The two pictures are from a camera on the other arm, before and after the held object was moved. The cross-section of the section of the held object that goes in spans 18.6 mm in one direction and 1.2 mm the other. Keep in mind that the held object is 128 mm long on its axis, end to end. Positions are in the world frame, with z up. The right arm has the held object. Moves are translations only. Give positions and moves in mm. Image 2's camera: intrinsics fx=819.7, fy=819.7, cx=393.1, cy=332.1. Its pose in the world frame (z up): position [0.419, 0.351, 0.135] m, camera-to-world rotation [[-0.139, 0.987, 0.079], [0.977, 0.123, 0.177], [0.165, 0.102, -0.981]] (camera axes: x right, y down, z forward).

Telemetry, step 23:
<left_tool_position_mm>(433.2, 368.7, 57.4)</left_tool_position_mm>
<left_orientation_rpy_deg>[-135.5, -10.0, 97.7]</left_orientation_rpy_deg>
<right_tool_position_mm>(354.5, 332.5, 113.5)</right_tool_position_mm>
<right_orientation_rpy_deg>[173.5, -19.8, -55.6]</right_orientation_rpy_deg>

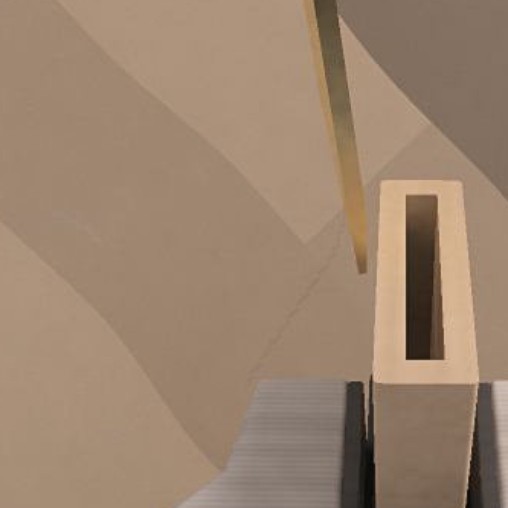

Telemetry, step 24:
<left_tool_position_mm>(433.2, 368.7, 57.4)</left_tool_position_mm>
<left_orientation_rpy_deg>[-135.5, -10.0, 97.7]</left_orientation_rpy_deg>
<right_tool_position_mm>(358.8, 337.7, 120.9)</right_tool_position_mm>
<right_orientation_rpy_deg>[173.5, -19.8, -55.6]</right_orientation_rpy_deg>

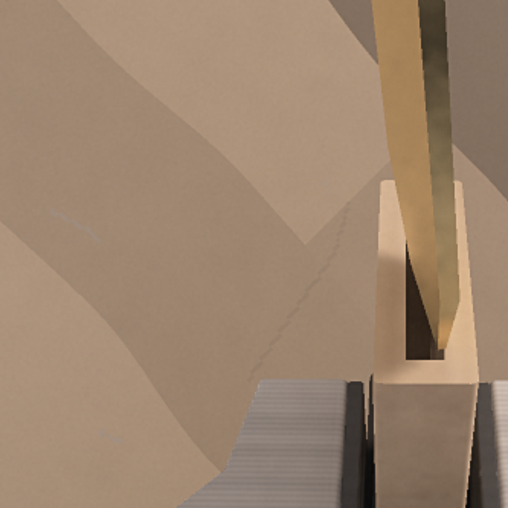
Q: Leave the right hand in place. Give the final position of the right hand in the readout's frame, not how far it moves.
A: (358.8, 337.7, 120.9)
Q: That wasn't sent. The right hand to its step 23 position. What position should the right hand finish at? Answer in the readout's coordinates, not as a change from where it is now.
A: (354.5, 332.5, 113.5)
